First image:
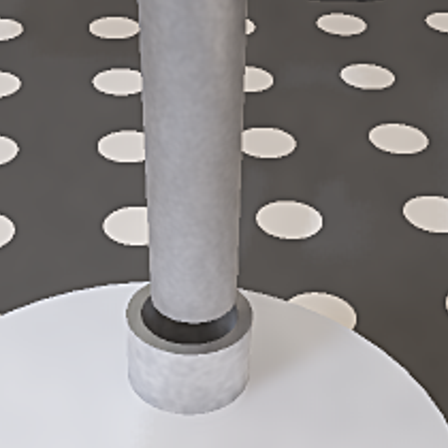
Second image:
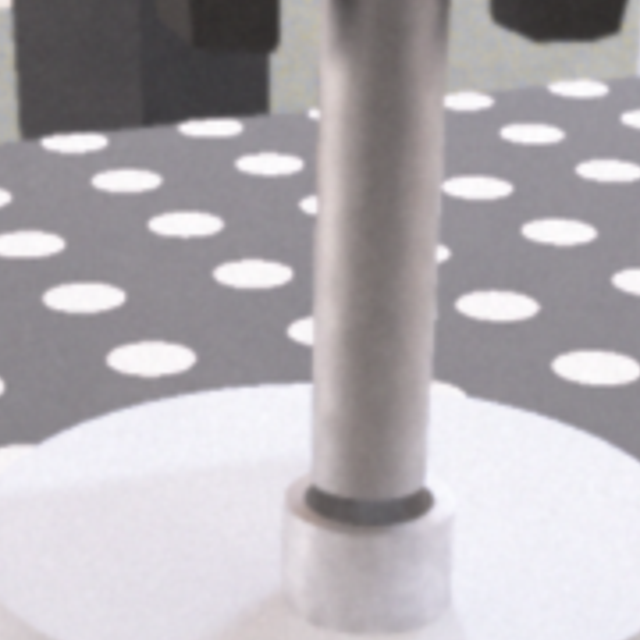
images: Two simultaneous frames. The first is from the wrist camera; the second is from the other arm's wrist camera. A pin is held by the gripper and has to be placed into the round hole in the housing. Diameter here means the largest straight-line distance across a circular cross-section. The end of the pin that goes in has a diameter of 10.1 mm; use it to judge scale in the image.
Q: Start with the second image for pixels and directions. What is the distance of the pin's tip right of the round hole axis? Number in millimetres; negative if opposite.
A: -0.2
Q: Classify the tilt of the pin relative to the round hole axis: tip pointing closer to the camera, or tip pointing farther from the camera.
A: Closer
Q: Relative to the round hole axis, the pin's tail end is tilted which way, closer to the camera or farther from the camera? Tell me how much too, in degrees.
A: Farther, 2°
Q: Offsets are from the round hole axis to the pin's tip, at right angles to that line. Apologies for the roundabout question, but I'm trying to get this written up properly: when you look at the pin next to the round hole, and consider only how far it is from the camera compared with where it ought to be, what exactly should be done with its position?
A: Move it farther from the camera
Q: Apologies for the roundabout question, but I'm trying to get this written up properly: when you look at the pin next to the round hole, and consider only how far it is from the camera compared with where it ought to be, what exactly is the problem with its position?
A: It's too close to the camera
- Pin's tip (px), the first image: [193, 294]
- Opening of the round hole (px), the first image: [189, 313]
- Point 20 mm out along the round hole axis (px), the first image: [192, 165]
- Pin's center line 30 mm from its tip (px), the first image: [193, 54]
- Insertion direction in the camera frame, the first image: [-0.04, 0.72, 0.70]
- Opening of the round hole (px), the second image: [369, 498]
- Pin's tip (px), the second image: [368, 477]
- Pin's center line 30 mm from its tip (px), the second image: [380, 127]
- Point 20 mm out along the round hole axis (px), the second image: [376, 277]
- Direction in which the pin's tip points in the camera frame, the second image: [-0.02, 0.89, 0.46]
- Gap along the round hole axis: 2.3 mm
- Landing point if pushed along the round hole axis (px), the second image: [367, 501]
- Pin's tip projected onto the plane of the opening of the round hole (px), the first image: [193, 309]
